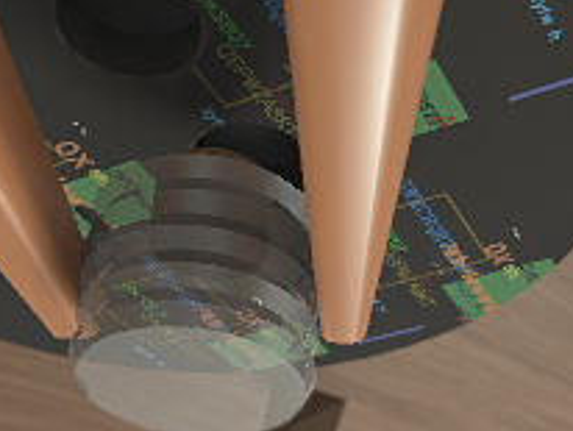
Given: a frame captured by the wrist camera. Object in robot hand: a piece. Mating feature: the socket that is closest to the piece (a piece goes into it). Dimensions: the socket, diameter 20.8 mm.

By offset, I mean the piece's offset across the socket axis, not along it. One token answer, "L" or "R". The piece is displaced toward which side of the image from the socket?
L

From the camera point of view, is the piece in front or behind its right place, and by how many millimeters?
In front, 6.4 mm

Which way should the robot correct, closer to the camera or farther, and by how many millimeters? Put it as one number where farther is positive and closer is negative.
+6.4 mm
